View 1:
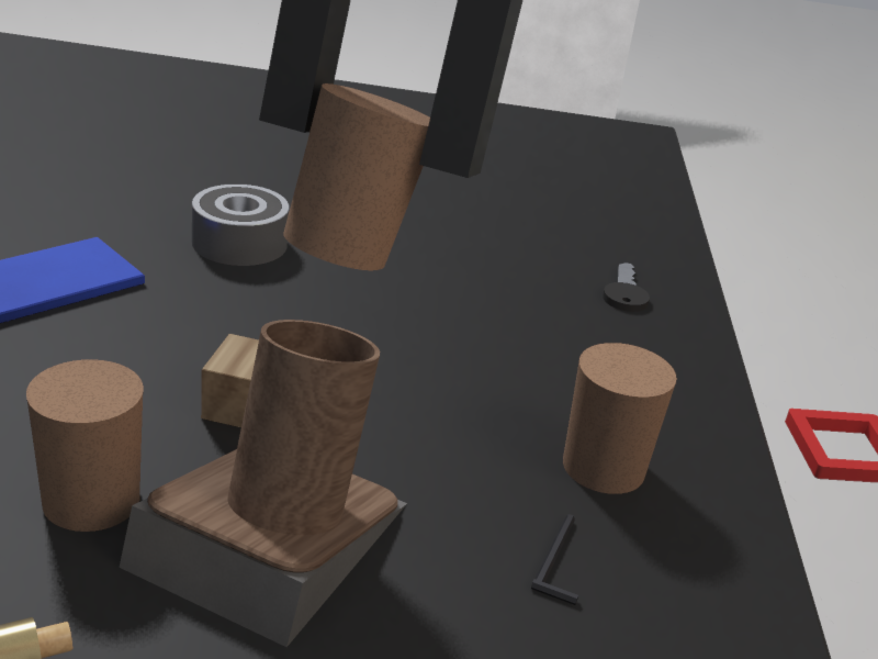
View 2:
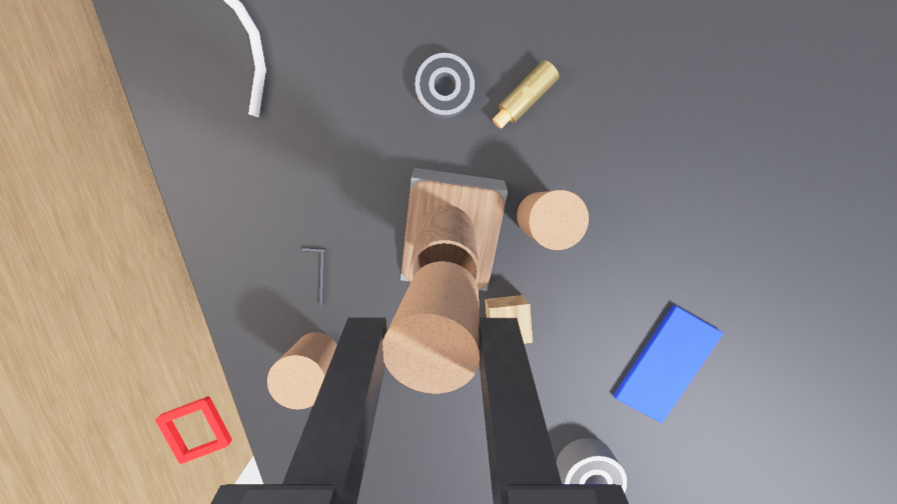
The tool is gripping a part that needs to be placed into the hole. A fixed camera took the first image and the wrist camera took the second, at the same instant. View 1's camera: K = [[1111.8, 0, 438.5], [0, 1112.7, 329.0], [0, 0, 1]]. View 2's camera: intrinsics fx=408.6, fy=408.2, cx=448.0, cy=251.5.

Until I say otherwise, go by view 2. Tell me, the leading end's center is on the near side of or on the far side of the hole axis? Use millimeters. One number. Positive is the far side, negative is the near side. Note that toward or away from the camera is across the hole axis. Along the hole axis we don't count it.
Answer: -5.5
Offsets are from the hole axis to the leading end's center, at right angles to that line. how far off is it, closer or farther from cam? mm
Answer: closer, 5.5 mm
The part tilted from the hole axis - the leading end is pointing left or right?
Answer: Right
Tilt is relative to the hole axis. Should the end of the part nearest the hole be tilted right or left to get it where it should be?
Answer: left
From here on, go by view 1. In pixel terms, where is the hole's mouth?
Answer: (321, 340)
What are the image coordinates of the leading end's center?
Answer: (334, 249)
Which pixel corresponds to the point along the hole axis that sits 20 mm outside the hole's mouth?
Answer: (335, 274)
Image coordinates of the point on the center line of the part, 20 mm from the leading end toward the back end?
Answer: (356, 180)
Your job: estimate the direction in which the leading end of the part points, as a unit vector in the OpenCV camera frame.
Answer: [-0.32, 0.90, 0.29]
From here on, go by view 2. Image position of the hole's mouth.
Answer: (444, 272)
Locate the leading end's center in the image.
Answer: (444, 292)
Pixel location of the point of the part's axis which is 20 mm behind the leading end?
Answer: (438, 319)
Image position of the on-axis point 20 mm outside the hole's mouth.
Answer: (444, 293)
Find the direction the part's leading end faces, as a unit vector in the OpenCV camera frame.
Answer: [0.10, -0.42, 0.90]
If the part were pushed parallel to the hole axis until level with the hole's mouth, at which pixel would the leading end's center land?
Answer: (444, 262)
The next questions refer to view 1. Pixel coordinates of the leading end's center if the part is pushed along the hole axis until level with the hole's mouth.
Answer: (313, 345)
